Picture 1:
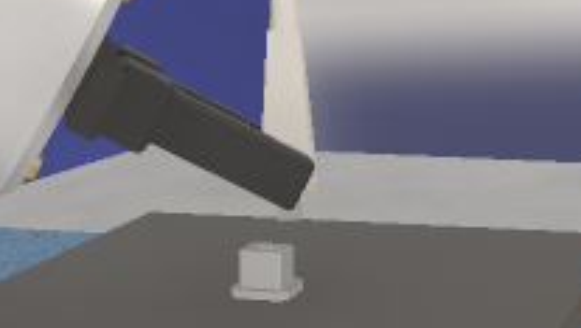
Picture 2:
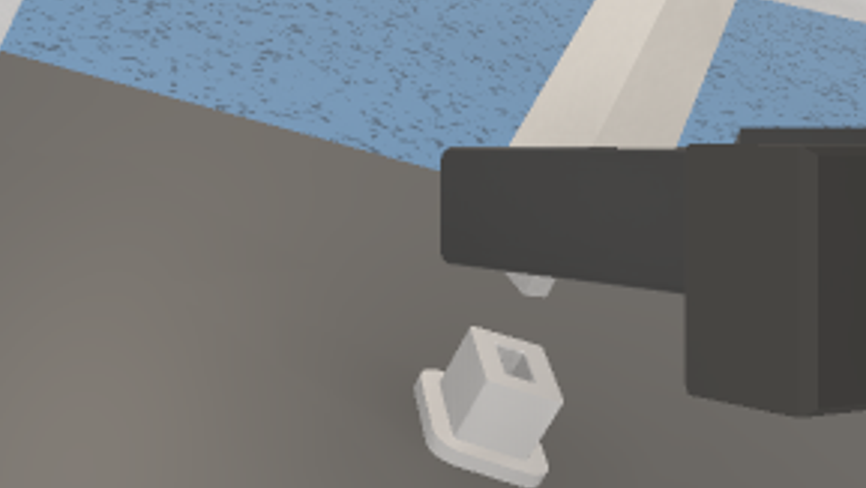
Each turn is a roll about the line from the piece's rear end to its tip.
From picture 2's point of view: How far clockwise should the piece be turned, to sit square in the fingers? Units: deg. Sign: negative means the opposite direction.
-17
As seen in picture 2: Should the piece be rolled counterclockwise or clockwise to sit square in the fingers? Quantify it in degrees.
17 degrees counterclockwise
